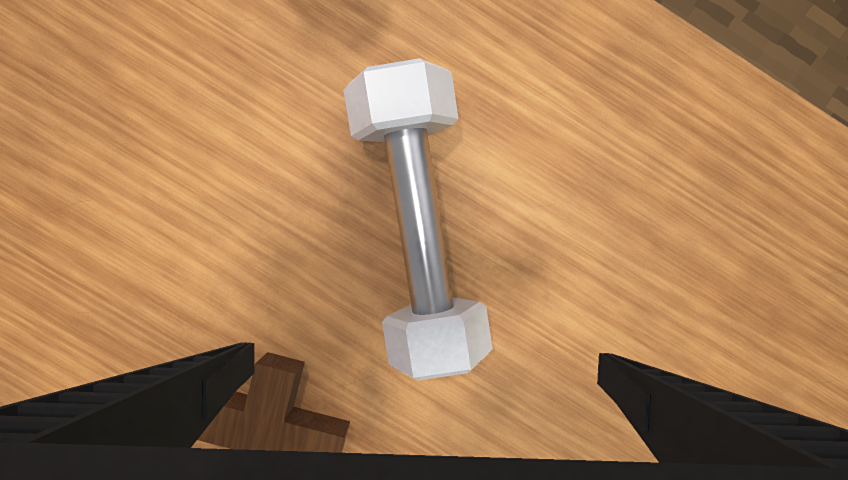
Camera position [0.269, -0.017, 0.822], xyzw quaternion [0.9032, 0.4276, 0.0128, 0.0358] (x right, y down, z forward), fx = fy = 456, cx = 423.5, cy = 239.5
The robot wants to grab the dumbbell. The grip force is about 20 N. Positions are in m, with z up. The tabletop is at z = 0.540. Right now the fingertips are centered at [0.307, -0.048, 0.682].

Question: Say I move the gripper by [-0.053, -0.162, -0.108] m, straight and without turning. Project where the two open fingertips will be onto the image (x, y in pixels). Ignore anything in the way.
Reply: [50, 400] and [240, 405]

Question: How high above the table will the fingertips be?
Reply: 0.034 m

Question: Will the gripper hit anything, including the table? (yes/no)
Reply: no
